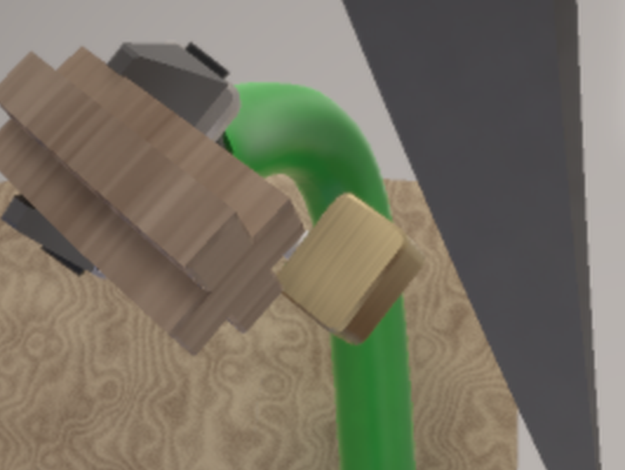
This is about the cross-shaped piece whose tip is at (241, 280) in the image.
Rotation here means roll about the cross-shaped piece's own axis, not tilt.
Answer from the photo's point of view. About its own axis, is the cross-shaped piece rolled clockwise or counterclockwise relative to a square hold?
clockwise
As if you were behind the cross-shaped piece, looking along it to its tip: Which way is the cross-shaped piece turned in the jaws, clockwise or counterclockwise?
counterclockwise
